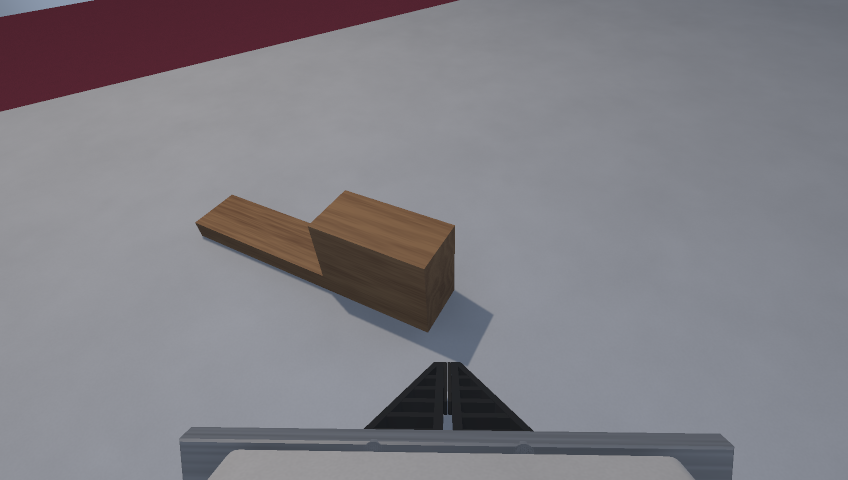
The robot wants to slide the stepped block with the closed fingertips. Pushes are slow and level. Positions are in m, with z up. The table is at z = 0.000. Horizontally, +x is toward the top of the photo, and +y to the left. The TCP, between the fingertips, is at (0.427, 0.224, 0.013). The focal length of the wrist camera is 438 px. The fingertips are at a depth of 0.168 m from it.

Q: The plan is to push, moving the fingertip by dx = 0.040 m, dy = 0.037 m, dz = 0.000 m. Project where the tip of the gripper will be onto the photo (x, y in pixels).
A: (361, 289)

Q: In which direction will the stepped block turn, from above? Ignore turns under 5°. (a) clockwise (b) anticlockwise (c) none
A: c
